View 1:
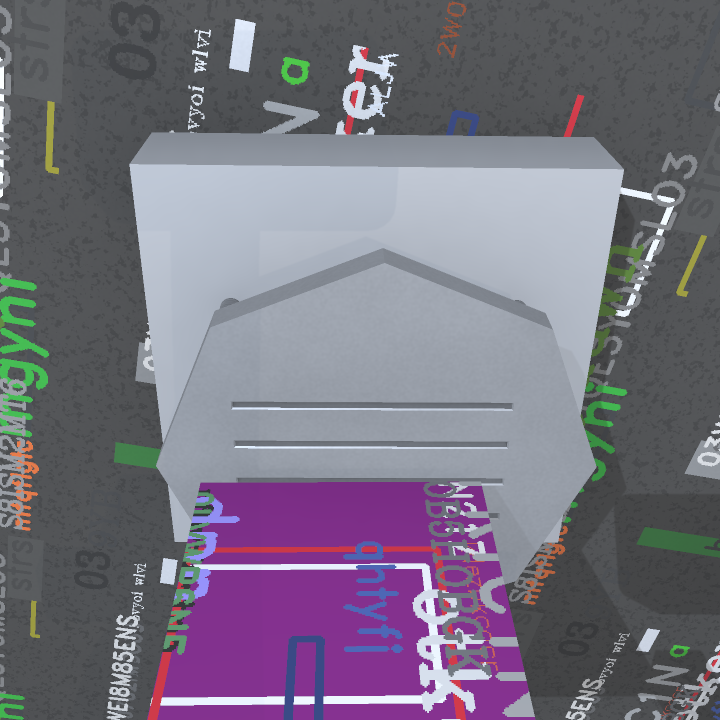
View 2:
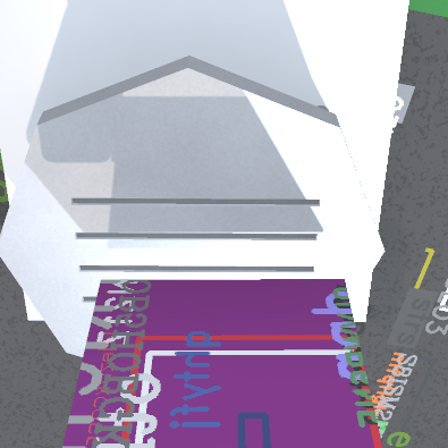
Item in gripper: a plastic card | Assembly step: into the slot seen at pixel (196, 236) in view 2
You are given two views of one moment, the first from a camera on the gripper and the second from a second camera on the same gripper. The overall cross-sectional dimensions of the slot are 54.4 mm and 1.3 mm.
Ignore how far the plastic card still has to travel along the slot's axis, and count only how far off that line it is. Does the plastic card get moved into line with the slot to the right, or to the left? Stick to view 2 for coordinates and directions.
left
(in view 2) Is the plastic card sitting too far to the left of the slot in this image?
No
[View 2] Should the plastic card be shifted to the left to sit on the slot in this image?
Yes
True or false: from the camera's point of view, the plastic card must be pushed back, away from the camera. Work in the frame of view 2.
False
